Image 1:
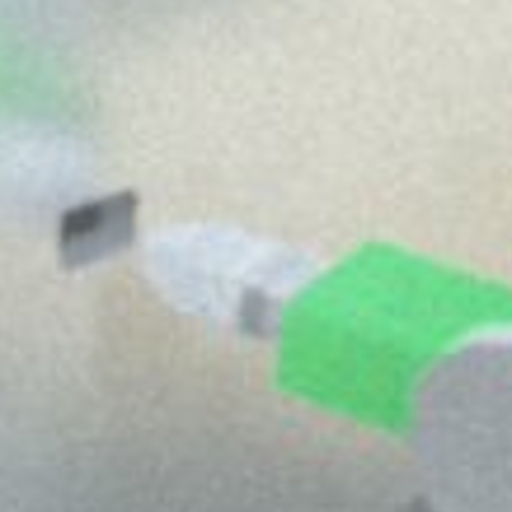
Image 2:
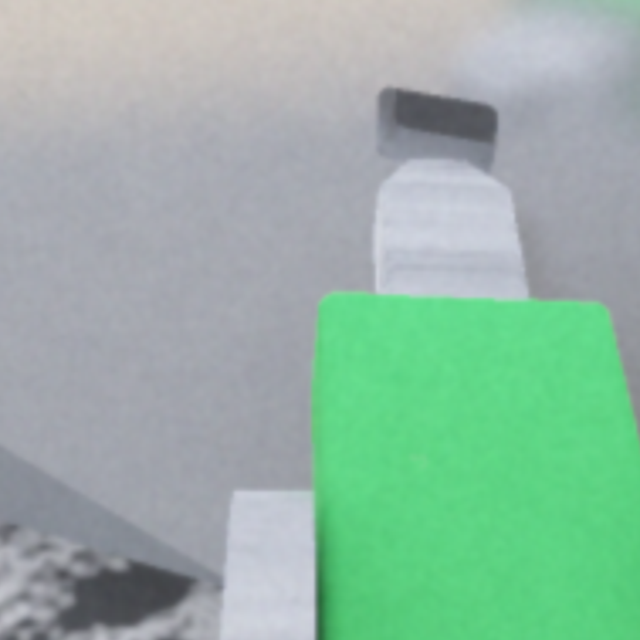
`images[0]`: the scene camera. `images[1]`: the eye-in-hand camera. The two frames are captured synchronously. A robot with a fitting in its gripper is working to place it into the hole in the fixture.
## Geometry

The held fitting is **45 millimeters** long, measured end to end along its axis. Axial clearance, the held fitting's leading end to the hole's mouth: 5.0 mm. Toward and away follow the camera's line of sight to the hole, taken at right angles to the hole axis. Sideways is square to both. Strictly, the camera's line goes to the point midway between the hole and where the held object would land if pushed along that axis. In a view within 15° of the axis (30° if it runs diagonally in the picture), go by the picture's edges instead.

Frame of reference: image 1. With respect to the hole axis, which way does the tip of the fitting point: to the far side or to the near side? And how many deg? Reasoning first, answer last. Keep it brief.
If it were straight, the fitting would be seen about 47° from end-on
It's seen about 67° from end-on
Its rear end leans 67 - 47 = 20° to the far side, so its tip points to the near side
Answer: 20 deg to the near side
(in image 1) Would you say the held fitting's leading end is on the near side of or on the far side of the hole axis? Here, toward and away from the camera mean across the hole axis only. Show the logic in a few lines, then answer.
Image 1: tip at (152, 247), hole at (98, 229)
Image 2: tip at (435, 175), hole at (435, 132)
Let g be the gap along the axis, d the offset away from image 1's camera, and s the offset downward in image 1
s ≈ -0.7 mm
In image 1 it looks 4.5 mm out along the axis: 0.72 g + 0.69 d = 4.5
In image 2 it looks 1.4 mm across the axis (right is positive): 0.97 d - 0.25 s = 1.4
Solving: g = 5.0 mm, d = 1.3 mm
Answer: Far side
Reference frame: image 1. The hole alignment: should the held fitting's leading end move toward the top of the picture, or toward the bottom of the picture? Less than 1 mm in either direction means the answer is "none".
none
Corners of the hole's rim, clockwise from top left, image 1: (59, 212), (137, 185), (137, 246), (59, 274)
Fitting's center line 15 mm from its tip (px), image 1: (314, 307)
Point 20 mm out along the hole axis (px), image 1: (261, 313)
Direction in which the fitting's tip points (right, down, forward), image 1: [-0.86, -0.28, 0.43]
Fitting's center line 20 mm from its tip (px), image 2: (463, 408)
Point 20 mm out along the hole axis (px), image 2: (340, 299)
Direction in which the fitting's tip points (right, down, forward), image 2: [0.01, -0.66, 0.75]
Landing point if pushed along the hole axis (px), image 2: (455, 138)
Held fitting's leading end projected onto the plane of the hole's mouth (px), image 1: (112, 227)
